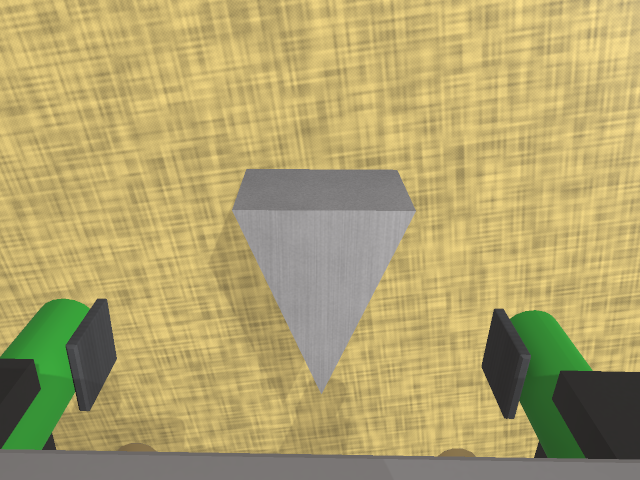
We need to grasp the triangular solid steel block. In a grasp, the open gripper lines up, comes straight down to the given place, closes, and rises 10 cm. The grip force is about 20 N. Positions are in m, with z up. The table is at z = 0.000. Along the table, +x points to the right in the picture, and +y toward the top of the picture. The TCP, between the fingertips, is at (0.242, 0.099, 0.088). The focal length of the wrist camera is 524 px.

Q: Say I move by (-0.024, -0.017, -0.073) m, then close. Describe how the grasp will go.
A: A finger hits the triangular solid steel block on the way in.

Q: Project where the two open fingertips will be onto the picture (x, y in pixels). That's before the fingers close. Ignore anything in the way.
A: (124, 244) and (349, 250)

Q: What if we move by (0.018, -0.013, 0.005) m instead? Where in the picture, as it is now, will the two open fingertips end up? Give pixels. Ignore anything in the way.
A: (199, 395) and (567, 402)

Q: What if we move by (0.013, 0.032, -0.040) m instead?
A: (199, 125) and (509, 136)

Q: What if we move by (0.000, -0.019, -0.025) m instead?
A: (157, 332) and (448, 338)
